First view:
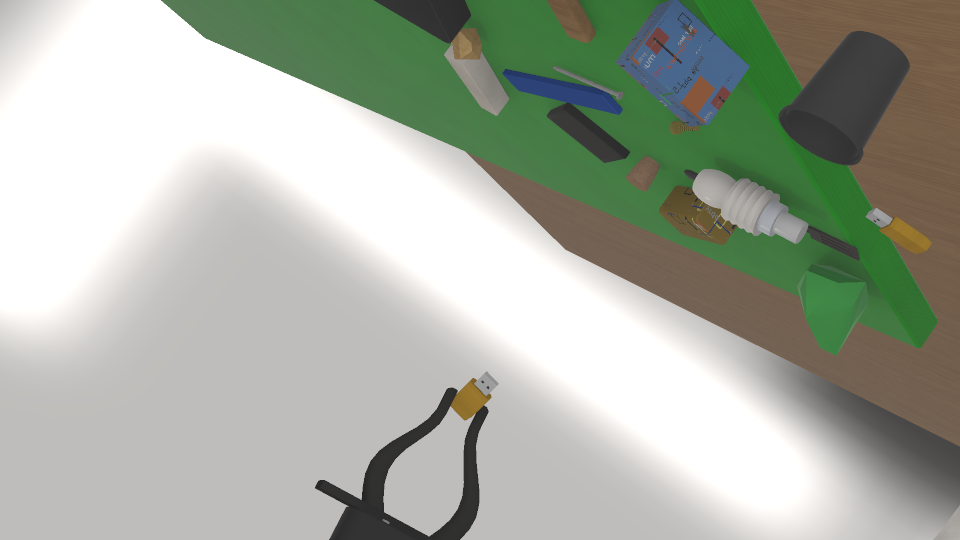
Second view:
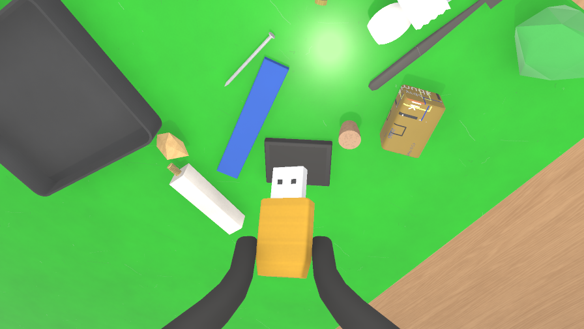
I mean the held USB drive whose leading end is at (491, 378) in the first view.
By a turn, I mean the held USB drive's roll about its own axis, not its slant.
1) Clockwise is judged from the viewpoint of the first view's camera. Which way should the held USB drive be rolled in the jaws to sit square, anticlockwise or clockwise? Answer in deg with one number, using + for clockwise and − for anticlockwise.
-22

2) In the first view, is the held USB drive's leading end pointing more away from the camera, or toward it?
Toward
